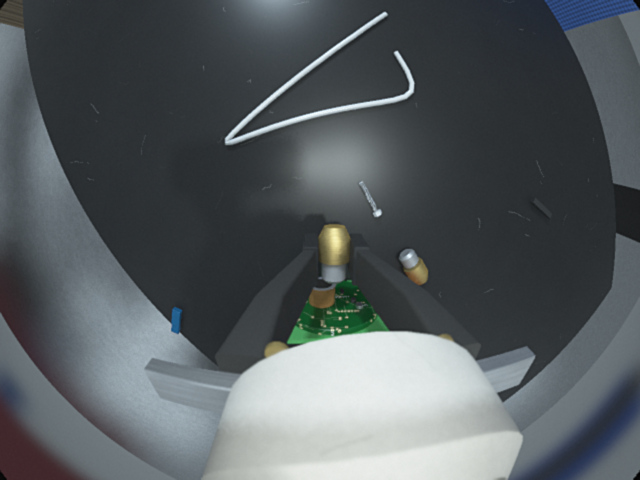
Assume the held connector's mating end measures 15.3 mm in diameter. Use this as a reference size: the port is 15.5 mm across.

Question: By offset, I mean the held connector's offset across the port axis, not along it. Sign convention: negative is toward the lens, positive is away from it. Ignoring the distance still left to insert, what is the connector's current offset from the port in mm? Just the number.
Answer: -19

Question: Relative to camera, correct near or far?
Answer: Far

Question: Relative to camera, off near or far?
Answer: Near

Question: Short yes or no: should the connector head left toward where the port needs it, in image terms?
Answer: Yes

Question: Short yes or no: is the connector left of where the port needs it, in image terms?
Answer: No
